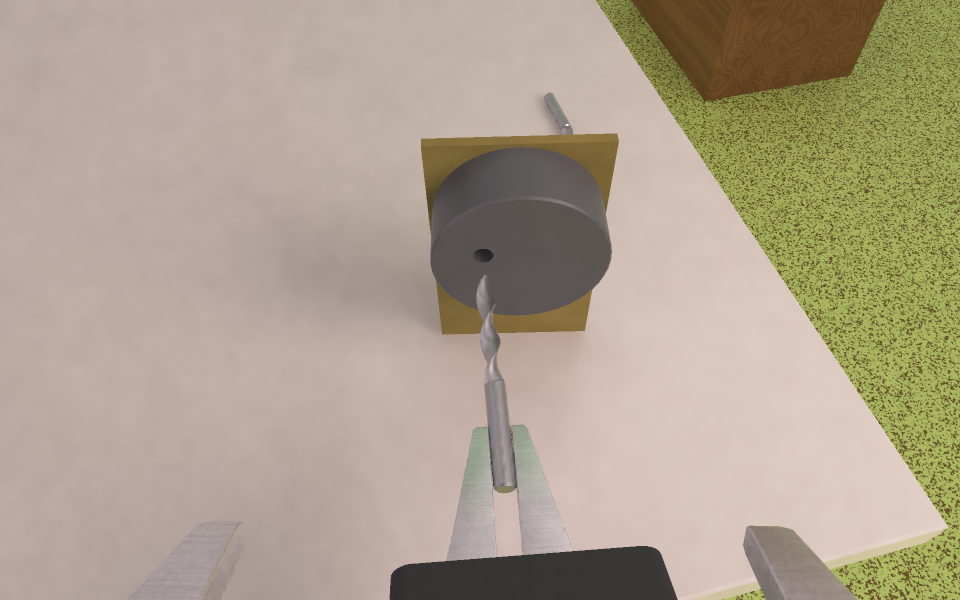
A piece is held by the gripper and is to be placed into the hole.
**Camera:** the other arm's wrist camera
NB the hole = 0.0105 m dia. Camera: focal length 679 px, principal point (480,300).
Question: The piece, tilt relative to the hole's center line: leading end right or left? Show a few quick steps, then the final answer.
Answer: Leading end at (484,281)
50 mm back along its center line: (493,368)
If it were straight, that would be at (486,369)
The difference has a component of 6.6 px right
At about 2.26 px/mm, that's 6.6 / 2.26 = 2.9 mm
Its rear end leans asin(2.9 / 50) = 3° that way, so its leading end points left
Answer: left
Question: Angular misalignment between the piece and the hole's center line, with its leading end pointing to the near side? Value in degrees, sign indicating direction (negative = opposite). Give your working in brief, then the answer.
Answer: Leading end at (484,281)
50 mm back along its center line: (493,368)
If it were straight, that would be at (486,369)
The difference has a component of 0.0 px to the near side
At about 1.19 px/mm, that's 0.0 / 1.19 = 0.0 mm
Its rear end leans asin(0.0 / 50) = 0° that way
Answer: 0
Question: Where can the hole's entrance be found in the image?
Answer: (482,255)
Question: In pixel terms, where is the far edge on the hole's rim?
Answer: (483,262)
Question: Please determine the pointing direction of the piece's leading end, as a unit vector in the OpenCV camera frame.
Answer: [-0.08, -0.79, 0.61]
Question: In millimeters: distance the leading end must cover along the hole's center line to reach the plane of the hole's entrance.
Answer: 16.4 mm
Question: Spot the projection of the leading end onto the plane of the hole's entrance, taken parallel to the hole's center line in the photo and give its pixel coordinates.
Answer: (483,255)
